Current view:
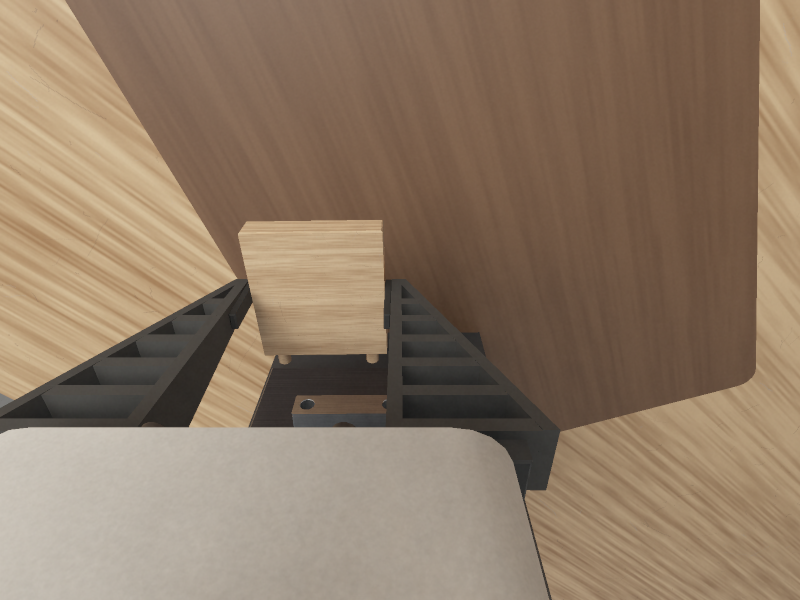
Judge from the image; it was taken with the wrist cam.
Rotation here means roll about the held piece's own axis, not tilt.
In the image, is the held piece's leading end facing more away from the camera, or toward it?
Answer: away

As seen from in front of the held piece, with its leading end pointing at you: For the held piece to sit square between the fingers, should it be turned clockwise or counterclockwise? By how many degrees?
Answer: 0 degrees
